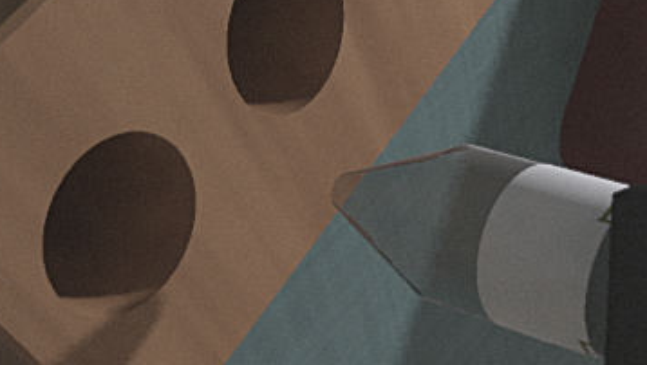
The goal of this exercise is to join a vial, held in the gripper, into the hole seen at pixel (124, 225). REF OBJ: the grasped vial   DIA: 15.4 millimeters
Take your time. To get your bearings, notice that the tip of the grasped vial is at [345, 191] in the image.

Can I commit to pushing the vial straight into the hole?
No. Swing the vial's back end 7° to the far side, pivoting on its tip. Shift the vial 9.5 mm toward the bottom of the picture and 16.0 mm to the near side. Then push it straight in.

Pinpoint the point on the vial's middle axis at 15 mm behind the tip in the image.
[465, 227]

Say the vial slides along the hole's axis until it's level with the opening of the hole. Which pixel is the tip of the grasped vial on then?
[270, 167]
